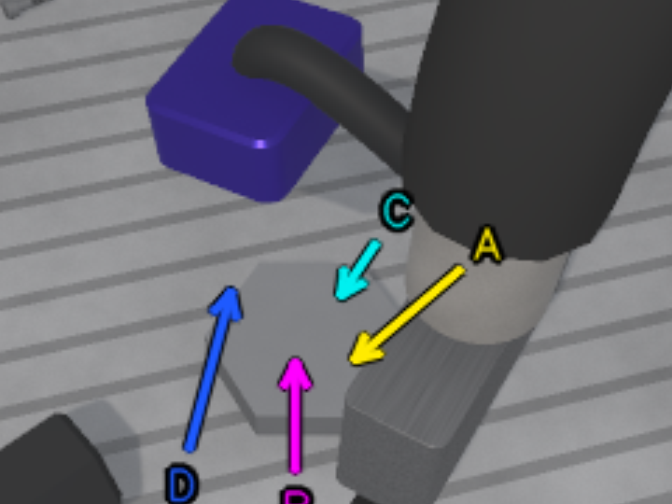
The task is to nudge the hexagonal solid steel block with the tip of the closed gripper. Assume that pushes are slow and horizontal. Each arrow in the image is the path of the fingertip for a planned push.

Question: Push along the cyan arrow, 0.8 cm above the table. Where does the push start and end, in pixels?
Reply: From (375, 244) to (340, 295)

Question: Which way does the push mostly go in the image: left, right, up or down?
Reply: down

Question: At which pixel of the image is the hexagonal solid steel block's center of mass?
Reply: (310, 347)

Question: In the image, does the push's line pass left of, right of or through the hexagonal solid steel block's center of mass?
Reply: Through it

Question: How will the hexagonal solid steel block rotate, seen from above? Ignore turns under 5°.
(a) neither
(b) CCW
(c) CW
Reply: a
